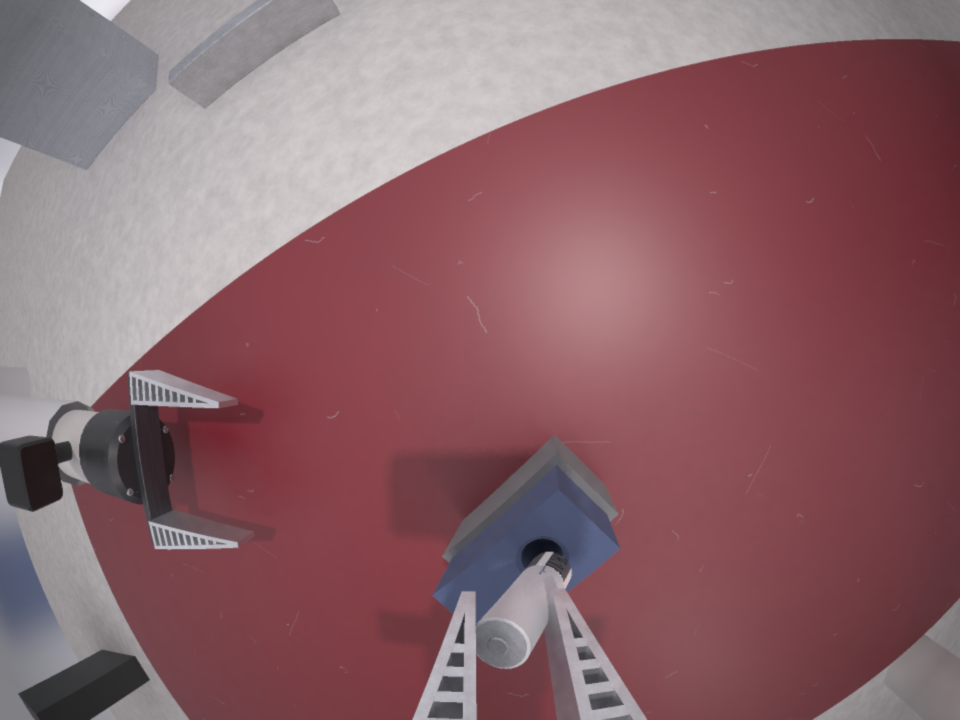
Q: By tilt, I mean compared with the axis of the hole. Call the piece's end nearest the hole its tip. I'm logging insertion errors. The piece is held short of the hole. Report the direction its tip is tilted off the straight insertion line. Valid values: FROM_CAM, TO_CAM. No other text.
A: FROM_CAM

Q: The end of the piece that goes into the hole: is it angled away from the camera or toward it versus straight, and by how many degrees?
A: Away from the camera, 7.3°

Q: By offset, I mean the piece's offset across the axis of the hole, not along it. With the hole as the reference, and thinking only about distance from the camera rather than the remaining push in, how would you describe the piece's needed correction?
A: Closer to the camera

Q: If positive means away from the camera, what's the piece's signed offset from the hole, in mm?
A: +1.7 mm

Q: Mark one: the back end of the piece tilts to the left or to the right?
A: left

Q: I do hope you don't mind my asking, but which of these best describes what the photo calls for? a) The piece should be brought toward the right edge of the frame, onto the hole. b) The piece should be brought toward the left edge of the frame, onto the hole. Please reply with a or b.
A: b

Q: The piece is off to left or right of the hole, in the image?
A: Right
